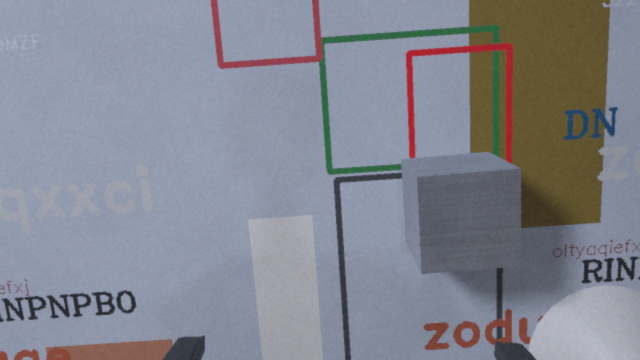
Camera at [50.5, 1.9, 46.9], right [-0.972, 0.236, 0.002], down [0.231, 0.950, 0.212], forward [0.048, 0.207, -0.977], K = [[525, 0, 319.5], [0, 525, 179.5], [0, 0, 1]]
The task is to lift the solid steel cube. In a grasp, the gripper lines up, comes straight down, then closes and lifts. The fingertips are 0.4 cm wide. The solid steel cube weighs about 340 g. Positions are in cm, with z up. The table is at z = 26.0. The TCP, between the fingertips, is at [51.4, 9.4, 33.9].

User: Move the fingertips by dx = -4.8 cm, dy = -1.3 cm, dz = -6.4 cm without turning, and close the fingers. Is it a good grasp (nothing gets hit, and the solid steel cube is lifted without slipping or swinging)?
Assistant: Yes
